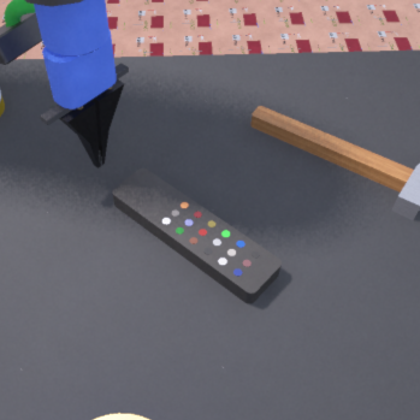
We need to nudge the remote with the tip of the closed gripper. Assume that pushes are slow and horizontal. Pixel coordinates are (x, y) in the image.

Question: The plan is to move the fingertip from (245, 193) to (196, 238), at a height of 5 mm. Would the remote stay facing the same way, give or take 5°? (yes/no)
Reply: no
